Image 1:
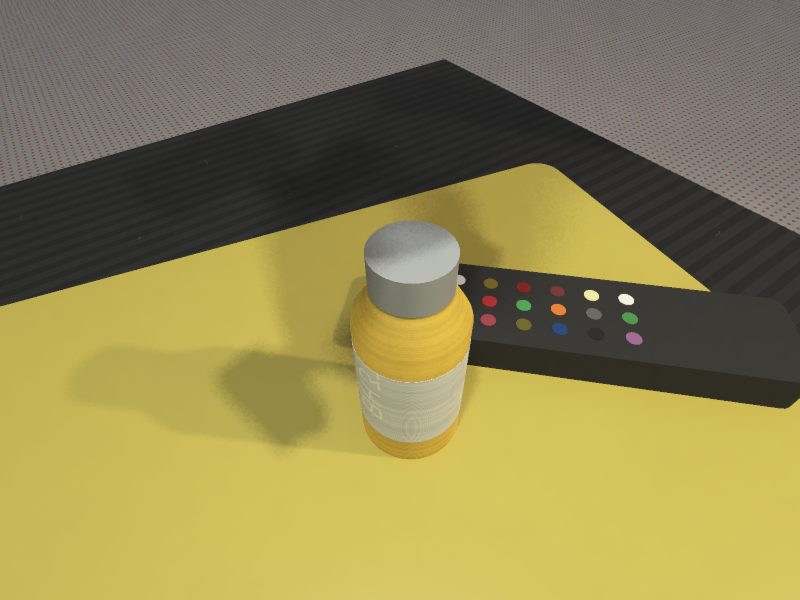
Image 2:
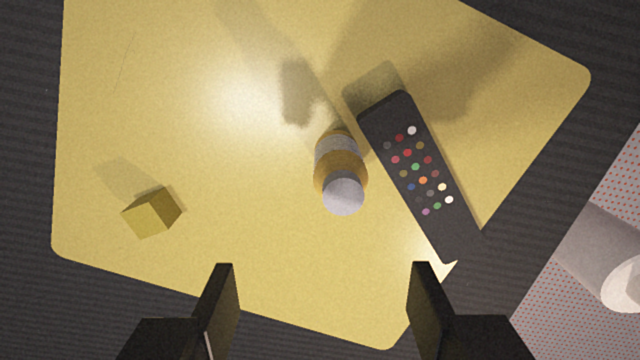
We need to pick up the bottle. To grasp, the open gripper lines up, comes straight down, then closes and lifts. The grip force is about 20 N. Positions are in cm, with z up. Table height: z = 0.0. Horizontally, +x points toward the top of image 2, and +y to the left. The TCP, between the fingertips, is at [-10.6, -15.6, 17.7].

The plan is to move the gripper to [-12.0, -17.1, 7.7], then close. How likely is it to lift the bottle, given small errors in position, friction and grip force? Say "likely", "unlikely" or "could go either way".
likely
